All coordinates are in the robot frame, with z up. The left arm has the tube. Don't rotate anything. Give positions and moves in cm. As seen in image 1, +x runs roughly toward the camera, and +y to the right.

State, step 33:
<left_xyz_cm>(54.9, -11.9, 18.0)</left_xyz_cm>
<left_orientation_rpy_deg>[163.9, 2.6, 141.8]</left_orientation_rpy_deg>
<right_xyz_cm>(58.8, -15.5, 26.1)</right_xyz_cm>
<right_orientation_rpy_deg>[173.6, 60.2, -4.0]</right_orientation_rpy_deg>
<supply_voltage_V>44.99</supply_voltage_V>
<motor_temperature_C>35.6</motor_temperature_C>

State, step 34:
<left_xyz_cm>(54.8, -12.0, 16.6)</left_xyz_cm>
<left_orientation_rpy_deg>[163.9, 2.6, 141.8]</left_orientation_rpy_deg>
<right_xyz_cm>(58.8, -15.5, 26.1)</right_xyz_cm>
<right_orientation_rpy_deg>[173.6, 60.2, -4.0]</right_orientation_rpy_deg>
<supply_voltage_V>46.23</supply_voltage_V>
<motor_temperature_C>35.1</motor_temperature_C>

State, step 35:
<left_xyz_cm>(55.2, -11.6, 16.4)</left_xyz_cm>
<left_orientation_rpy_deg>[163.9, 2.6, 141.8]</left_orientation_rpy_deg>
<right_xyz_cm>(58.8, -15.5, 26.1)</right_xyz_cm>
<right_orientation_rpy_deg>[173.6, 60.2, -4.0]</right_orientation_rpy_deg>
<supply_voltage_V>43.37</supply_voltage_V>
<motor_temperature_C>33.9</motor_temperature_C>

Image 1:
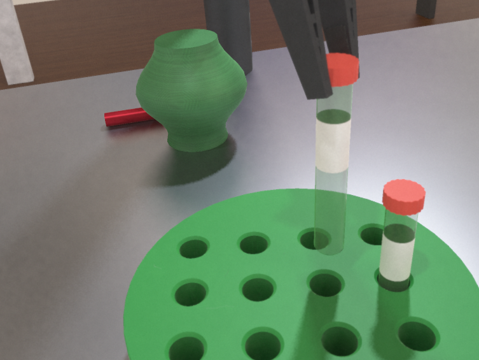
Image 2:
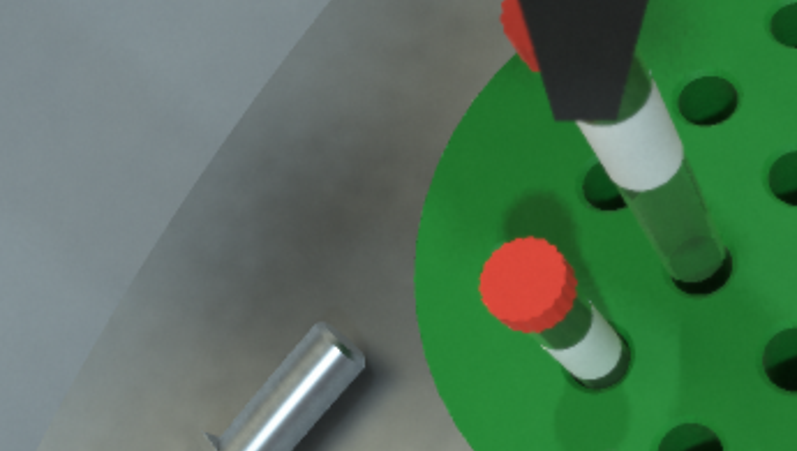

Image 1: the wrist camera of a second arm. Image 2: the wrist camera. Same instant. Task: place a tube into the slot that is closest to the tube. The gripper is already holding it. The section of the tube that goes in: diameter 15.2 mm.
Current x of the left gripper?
55.2
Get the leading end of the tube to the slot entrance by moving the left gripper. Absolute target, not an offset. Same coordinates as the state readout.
(55.8, -11.8, 14.4)
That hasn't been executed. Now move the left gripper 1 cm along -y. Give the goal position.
(55.2, -12.6, 16.4)
